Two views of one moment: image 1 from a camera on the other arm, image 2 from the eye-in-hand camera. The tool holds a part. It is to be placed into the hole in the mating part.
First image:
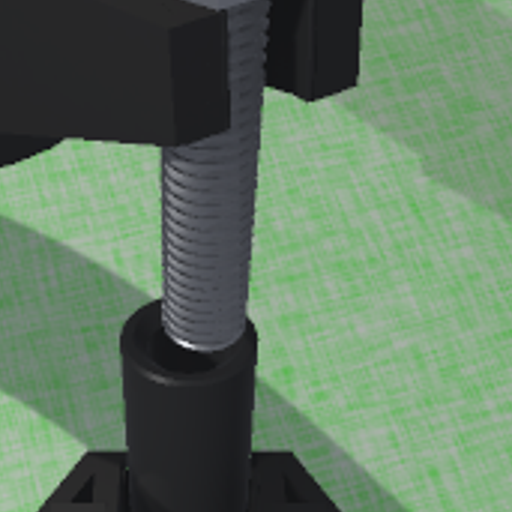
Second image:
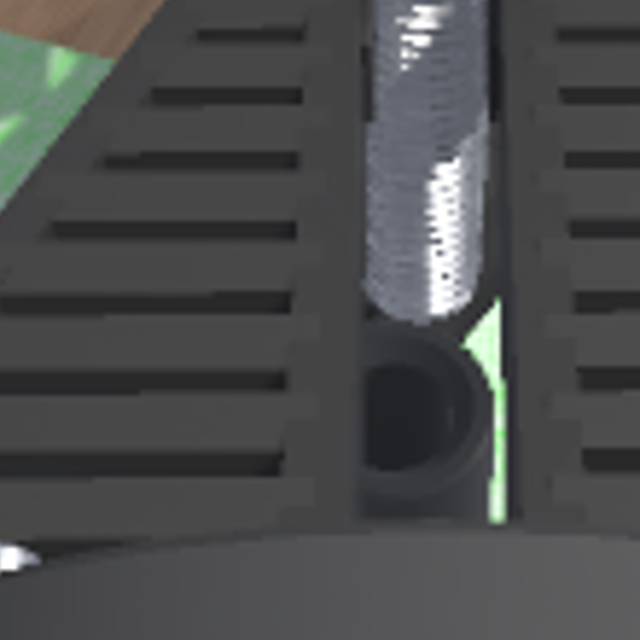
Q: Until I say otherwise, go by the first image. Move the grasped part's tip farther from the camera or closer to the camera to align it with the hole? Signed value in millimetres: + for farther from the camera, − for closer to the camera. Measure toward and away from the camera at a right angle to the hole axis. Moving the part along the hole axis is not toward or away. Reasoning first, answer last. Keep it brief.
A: The first image: tip at (204, 323), hole at (188, 335)
The second image: tip at (419, 277), hole at (392, 405)
Let g be the gap along the axis, d the offset away from the first image's camera, and s the offset to the right in the first image
s ≈ 1.5 mm
In the first image it looks 1.1 mm out along the axis: 0.76 g + 0.65 d - 0.01 s = 1.1
In the second image it looks 8.4 mm out along the axis: 0.51 g - 0.71 d + 0.49 s = 8.4
Solving: g = 6.6 mm, d = -6.0 mm
Answer: 6.0
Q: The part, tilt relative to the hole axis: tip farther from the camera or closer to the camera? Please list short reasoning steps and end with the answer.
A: Tip at (204, 323)
10 mm back along its center line: (207, 238)
If it were straight, that would be at (205, 232)
The difference has a component of 5.2 px closer to the camera
At about 7.04 px/mm, that's 5.2 / 7.04 = 0.7 mm
Its tail end leans asin(0.7 / 10) = 4° that way, so its tip points farther from the camera
Answer: farther
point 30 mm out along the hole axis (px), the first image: (188, 47)
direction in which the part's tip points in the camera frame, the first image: [-0.01, 0.57, 0.82]
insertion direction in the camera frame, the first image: [0.00, 0.62, 0.78]
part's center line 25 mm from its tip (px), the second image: (428, 17)
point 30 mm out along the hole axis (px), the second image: (383, 136)
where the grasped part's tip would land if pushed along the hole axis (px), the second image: (420, 331)
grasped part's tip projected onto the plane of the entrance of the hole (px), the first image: (203, 376)
